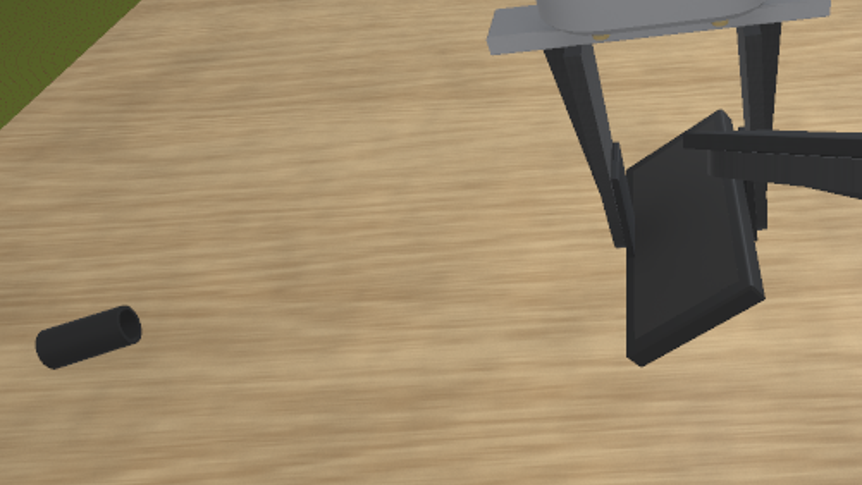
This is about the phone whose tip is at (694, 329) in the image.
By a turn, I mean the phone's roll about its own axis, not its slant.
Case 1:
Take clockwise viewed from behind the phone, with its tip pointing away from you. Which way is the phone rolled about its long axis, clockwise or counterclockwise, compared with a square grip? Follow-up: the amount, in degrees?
31.0° clockwise
